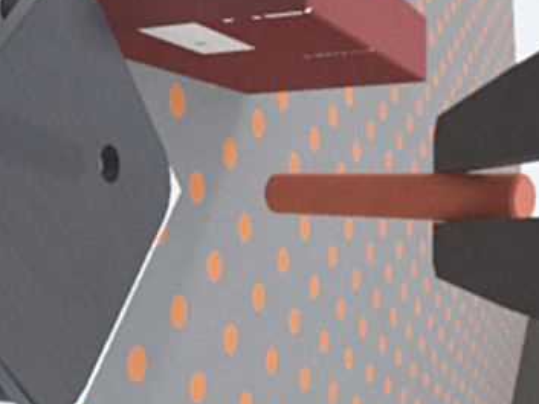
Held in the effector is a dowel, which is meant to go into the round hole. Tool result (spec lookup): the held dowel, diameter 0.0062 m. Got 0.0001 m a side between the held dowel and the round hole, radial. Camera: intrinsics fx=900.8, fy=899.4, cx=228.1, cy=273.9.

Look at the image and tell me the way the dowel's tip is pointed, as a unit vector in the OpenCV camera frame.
[-0.70, -0.08, 0.71]

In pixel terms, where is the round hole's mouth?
x=110, y=164

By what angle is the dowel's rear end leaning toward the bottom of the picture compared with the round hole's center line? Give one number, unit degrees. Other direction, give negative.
1

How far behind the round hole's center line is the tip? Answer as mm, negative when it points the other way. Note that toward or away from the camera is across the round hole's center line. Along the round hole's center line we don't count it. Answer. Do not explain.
1

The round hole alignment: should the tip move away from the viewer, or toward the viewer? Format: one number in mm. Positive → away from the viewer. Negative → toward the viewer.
-1

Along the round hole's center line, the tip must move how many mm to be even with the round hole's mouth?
29 mm

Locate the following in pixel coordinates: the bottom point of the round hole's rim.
x=110, y=183

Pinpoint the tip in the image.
x=276, y=193

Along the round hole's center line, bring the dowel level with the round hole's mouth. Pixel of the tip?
x=114, y=196

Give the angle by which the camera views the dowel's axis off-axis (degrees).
47

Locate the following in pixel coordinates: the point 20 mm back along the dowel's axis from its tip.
x=383, y=195

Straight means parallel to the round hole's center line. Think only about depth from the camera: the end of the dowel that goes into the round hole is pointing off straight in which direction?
Away from the camera

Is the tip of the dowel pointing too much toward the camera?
No

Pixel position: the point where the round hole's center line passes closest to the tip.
x=272, y=157

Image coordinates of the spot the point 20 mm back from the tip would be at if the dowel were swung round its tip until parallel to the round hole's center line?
x=406, y=190

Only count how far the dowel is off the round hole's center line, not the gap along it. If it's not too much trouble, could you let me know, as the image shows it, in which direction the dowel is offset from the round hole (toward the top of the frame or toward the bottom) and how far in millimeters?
Toward the bottom of the frame, 5 mm

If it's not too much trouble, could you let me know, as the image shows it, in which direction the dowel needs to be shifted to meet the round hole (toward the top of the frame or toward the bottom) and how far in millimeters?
Toward the top of the frame, 5 mm

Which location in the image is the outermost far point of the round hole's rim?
x=120, y=164
